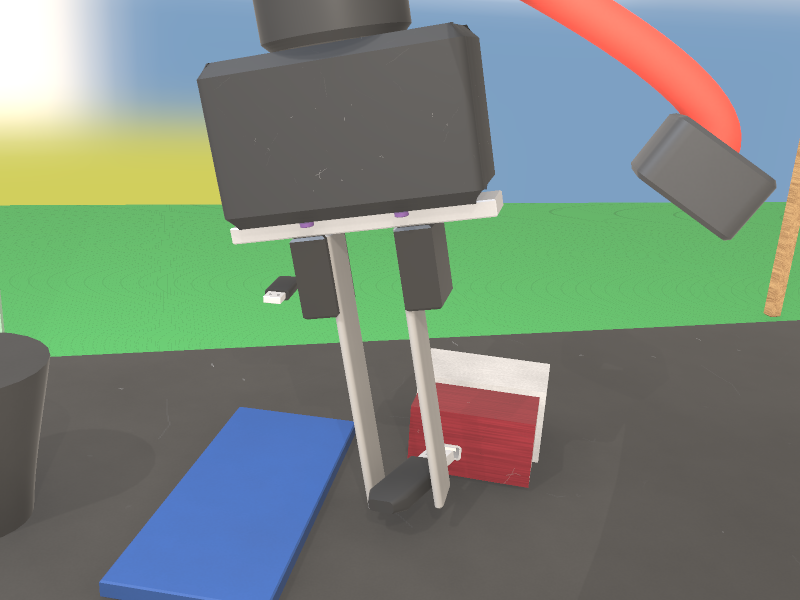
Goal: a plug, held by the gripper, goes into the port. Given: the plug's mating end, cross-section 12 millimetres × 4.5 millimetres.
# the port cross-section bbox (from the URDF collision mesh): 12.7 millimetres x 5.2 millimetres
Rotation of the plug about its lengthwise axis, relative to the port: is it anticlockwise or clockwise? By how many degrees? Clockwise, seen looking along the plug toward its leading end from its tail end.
12 degrees anticlockwise
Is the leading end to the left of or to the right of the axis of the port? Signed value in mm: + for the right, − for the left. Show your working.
Leading end at (441, 453), port at (444, 450)
Gap along the axis ≈ 6.2 mm
Pushed straight in, it lands at (443, 446)
Its miss has a component of 1.9 px to the left
Scale that way ≈ 2.36 px/mm
Offset = 1.9 / 2.36 = 0.8 mm
So: -0.8
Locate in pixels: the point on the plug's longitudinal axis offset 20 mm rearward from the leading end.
(418, 473)
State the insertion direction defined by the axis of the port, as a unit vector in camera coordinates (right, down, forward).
[0.22, -0.30, 0.93]
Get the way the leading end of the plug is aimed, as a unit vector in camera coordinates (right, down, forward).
[0.51, -0.24, 0.83]
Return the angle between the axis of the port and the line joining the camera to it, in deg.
30
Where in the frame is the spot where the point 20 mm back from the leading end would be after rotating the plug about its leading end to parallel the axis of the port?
(432, 477)
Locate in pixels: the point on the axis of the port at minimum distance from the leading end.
(441, 458)
